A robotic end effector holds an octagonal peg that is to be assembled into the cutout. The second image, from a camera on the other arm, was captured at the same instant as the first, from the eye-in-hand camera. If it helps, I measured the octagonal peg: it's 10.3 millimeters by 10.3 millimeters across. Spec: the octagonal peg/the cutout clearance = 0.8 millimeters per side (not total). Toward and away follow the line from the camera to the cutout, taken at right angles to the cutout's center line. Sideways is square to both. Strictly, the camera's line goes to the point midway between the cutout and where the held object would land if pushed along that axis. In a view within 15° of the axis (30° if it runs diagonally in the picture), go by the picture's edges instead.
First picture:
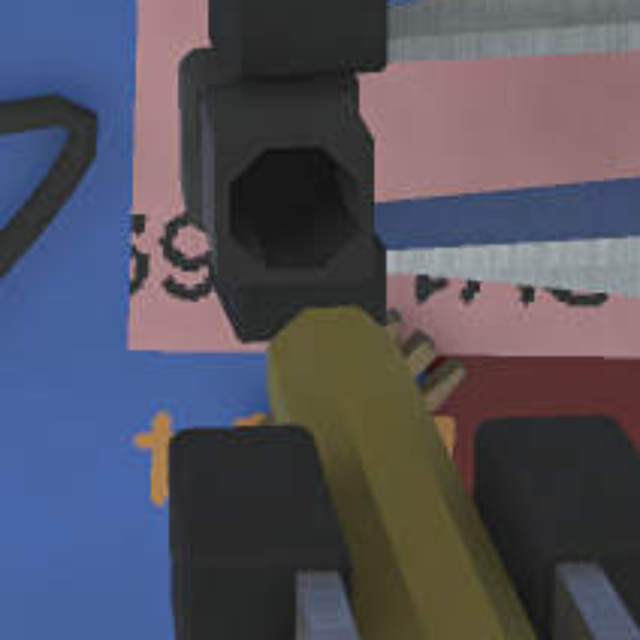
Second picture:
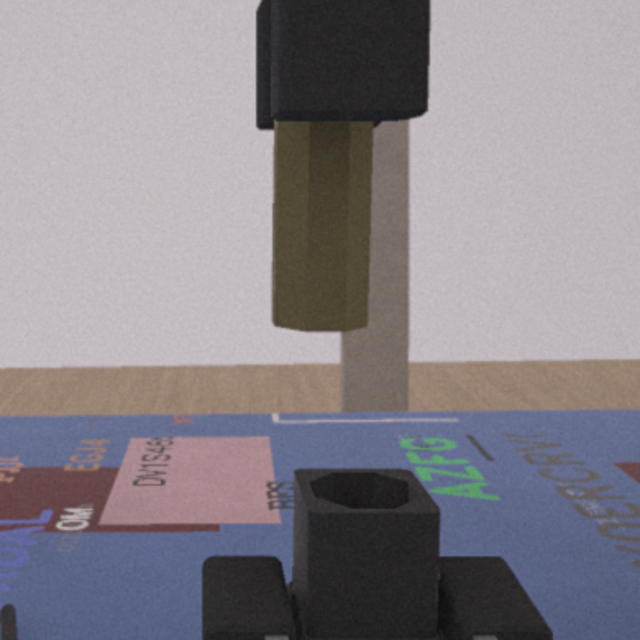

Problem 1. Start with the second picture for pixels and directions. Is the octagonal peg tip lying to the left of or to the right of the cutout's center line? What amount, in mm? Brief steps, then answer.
Tip at [318, 323], cutout at [362, 489]
Gap along the axis ≈ 19.4 mm
Pushed straight in, it lands at [315, 489]
Its miss has a component of 47.6 px to the left
Scale that way ≈ 8.8 px/mm
Offset = 47.6 / 8.8 = 5.4 mm
So: 5.4 mm left

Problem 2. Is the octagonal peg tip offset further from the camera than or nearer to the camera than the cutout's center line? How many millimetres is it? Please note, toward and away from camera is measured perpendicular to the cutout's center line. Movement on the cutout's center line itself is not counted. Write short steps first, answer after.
The second picture: tip at [318, 323], cutout at [362, 489]
The first picture: tip at [331, 367], cutout at [294, 209]
Let g be the gap along the axis, d the offset away from the second picture's camera, and s the offset to the right in the second picture
s ≈ -5.4 mm
In the second picture it looks 17.9 mm out along the axis: 0.94 g + 0.34 d + 0.01 s = 17.9
In the first picture it looks -1.7 mm across the axis (right is positive): -0.87 d + 0.48 s = -1.7
Solving: g = 19.5 mm, d = -1.0 mm
So: 1.0 mm nearer
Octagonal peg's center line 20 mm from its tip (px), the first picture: [384, 506]
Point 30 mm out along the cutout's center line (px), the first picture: [353, 366]
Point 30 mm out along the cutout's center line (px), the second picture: [369, 229]
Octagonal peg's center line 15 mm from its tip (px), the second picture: [321, 190]
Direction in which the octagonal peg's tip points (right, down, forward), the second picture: [0.00, 0.99, 0.13]
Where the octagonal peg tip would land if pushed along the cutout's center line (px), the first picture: [296, 265]
